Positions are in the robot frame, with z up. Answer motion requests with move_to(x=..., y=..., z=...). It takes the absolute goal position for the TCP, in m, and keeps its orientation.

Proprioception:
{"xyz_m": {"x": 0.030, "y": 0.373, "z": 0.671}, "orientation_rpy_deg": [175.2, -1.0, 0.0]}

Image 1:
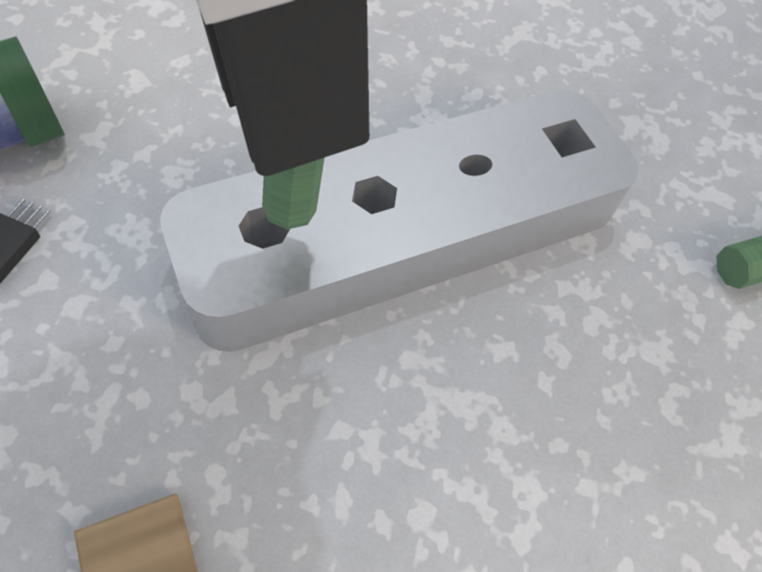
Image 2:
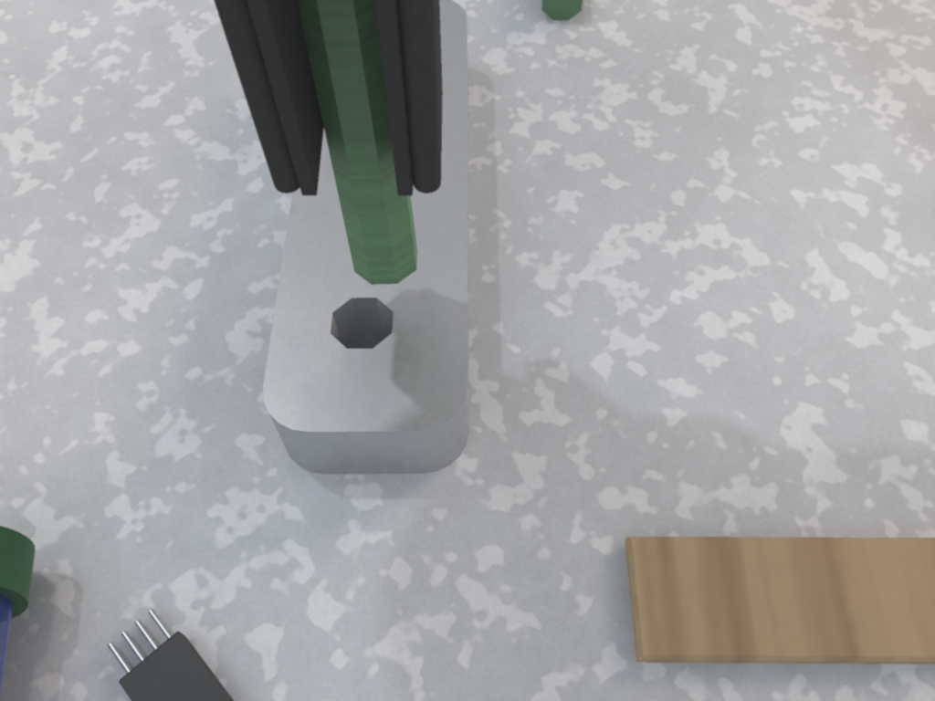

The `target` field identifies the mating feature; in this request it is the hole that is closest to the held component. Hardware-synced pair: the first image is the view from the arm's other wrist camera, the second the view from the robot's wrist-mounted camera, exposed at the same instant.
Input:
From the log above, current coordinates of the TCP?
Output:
{"x": 0.030, "y": 0.373, "z": 0.671}
